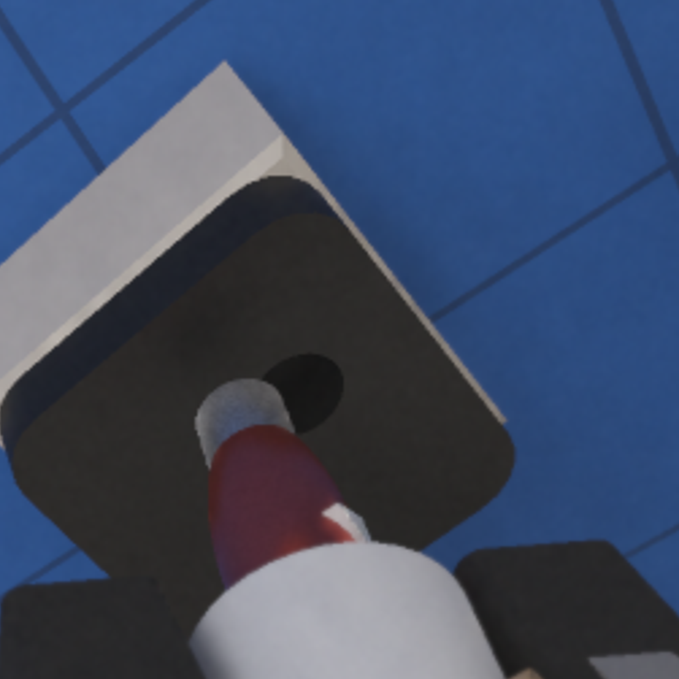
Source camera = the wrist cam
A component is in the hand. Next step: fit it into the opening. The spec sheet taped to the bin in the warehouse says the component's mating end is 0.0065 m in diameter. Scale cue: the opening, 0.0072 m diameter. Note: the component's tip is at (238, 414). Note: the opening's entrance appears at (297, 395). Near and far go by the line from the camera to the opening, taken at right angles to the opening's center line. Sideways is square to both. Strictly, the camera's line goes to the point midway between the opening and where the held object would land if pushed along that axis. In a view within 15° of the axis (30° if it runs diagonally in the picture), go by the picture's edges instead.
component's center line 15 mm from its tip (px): (279, 530)
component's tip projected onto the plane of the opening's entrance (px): (216, 374)

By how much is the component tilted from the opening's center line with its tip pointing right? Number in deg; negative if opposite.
5

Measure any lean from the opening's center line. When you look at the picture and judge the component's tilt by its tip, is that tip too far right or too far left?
The tip is too far right.

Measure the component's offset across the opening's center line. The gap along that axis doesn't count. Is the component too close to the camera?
Yes.

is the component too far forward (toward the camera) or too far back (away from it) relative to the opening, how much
too far forward, 5.8 mm
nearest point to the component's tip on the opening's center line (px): (322, 436)

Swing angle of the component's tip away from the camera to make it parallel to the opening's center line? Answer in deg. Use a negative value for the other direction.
1

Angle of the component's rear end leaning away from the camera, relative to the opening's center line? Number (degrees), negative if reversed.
1
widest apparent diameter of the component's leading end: 91 px
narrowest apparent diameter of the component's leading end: 69 px
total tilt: 5°
